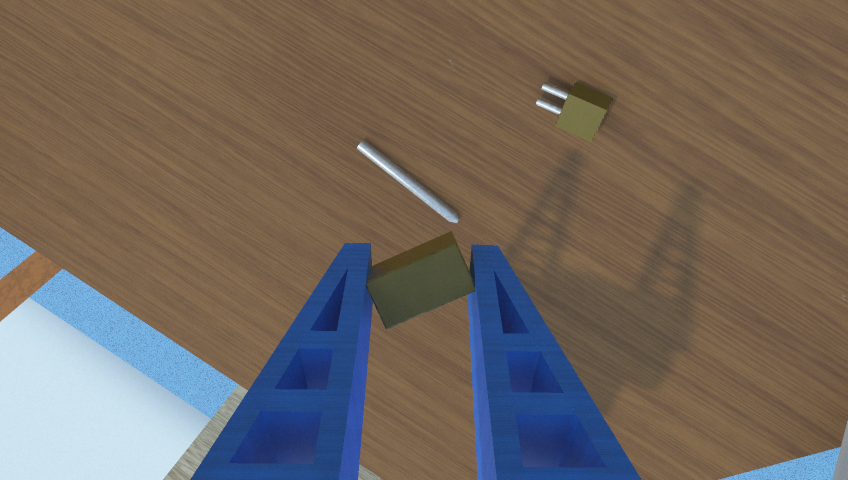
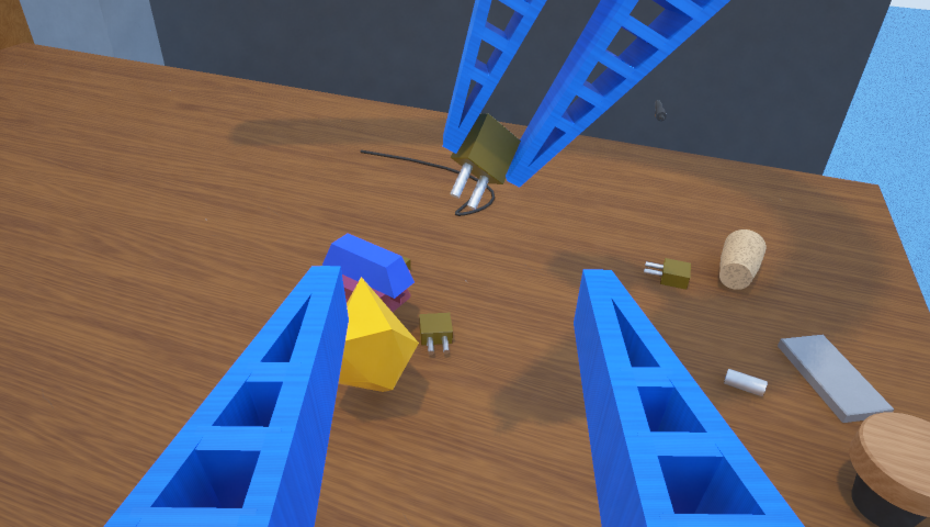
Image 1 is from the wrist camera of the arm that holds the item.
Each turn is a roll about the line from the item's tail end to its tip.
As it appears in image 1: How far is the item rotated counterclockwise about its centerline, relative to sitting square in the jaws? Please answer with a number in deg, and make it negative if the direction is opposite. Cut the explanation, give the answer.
25
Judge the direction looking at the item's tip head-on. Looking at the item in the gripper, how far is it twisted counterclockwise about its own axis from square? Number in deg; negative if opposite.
-25
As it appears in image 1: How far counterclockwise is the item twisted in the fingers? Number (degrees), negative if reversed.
25
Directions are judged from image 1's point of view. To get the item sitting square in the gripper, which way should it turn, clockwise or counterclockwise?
clockwise
